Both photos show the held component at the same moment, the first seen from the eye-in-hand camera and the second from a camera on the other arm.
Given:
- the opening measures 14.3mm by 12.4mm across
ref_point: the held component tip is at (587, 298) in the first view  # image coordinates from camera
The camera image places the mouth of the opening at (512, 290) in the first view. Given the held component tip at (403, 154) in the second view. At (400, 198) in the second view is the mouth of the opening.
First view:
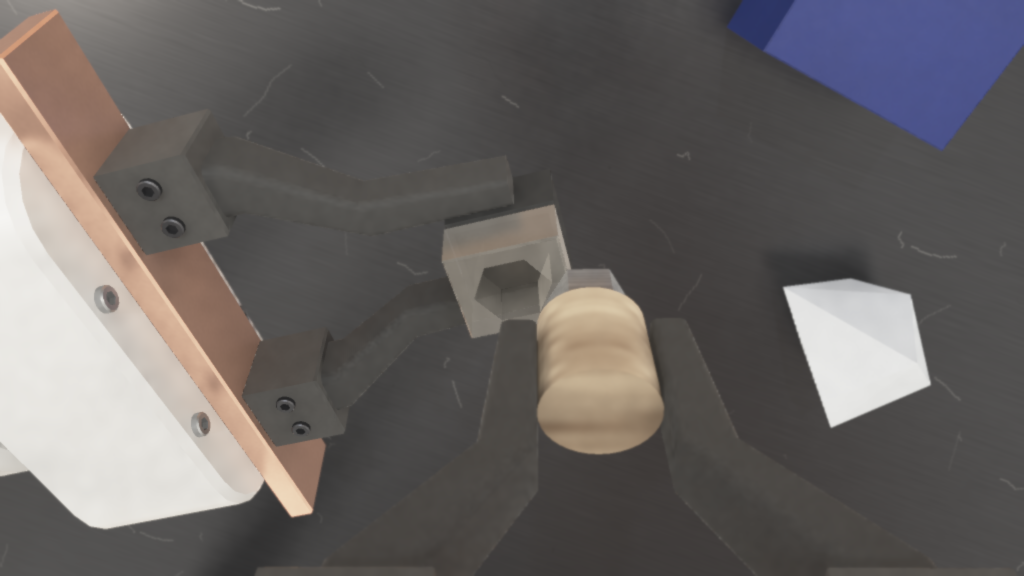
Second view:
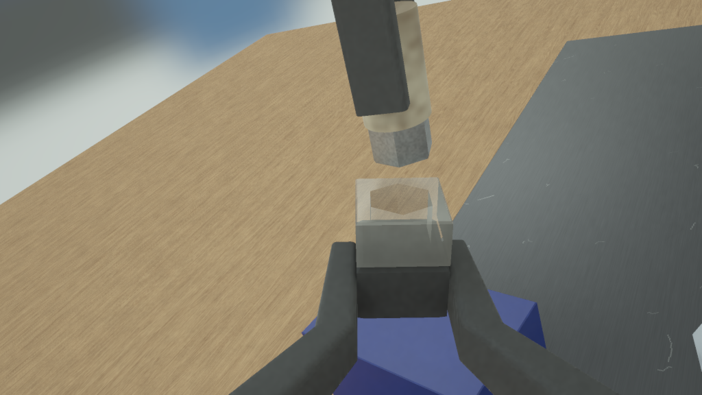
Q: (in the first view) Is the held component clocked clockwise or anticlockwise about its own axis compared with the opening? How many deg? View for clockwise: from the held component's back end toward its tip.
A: clockwise, 13°
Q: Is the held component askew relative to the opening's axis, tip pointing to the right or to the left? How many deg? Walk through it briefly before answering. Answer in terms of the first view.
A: Tip at (587, 298)
30 mm back along its center line: (599, 407)
If it were straight, that would be at (608, 432)
The difference has a component of 7.2 px to the left
At about 7.15 px/mm, that's 7.2 / 7.15 = 1.0 mm
Its back end leans asin(1.0 / 30) = 2° that way, so its tip points to the right
Final answer: right, 2°
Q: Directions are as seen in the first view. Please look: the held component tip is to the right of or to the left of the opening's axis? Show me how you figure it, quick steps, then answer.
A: Tip at (587, 298), opening at (512, 290)
Gap along the axis ≈ 4.5 mm
Pushed straight in, it lands at (584, 282)
Its miss has a component of 72.4 px to the right
Scale that way ≈ 5.67 px/mm
Offset = 72.4 / 5.67 = 12.8 mm
Final answer: right
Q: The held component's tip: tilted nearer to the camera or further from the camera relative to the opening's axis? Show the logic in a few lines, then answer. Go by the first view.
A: If it were straight, the held component would be seen about 40° from end-on
It's seen about 30° from end-on
Its back end leans 40 - 30 = 10° nearer to the camera, so its tip points further from the camera
Final answer: further
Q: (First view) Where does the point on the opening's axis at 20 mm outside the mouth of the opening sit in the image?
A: (516, 370)
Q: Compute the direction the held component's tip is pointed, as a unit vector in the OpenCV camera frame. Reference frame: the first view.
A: [0.03, -0.49, 0.87]
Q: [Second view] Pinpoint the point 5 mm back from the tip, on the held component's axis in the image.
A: (400, 133)
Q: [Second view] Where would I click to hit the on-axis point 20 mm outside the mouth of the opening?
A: (402, 104)
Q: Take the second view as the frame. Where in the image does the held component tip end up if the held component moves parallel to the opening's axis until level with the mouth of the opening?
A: (403, 172)
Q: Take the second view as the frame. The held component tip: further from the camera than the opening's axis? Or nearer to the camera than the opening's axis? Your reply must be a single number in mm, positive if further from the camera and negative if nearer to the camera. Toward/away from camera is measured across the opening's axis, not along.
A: +12.8
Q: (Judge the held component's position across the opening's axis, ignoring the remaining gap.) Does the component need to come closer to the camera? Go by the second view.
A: Yes.
